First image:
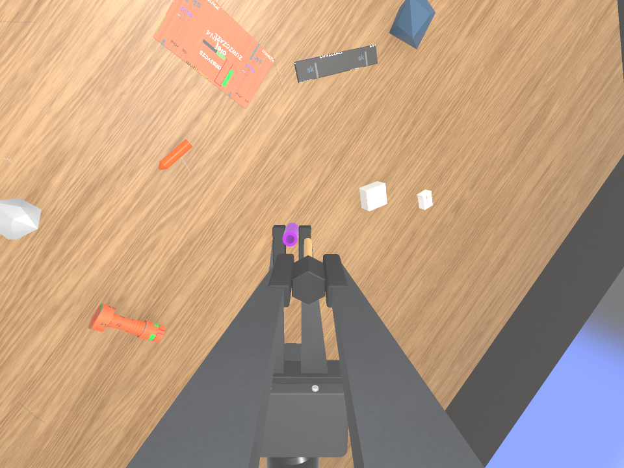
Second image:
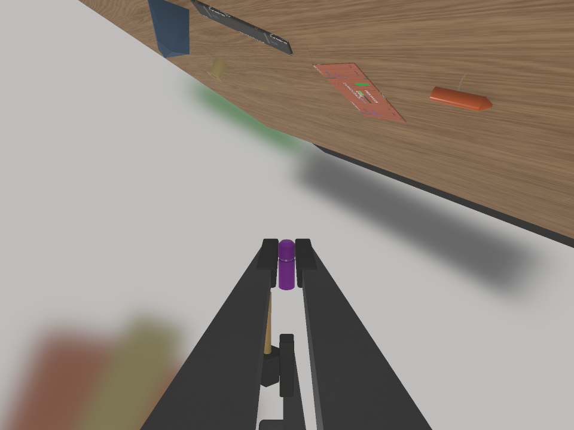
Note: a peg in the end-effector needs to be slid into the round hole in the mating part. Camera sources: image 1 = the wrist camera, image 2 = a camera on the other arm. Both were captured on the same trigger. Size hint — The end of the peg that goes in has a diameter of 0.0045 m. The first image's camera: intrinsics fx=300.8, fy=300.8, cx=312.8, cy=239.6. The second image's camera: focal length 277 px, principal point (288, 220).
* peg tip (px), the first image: (307, 241)
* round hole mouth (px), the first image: (289, 239)
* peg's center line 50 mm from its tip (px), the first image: (308, 285)
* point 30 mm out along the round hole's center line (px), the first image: (286, 256)
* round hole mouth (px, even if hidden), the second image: (286, 286)
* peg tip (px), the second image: (267, 292)
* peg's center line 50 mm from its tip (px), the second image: (267, 373)
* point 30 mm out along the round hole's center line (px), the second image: (286, 333)
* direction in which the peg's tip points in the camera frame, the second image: [0.01, -0.99, -0.15]
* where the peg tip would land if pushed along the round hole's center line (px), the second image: (267, 286)
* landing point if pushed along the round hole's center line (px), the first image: (307, 239)
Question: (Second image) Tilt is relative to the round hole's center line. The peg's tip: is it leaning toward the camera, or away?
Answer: away
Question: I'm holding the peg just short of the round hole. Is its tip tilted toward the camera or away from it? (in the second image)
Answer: Away from the camera.
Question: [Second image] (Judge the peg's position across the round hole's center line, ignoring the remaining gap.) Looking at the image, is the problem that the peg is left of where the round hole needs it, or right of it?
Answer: It's left of it.
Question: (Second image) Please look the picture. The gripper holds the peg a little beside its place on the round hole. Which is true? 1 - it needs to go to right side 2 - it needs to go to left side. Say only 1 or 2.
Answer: 1
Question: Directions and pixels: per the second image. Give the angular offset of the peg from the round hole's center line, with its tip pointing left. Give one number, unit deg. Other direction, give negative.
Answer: -1
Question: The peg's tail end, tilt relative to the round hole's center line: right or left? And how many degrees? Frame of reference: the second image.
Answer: left, 1°
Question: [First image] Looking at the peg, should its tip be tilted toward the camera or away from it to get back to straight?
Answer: away
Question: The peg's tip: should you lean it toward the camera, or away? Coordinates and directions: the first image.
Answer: away
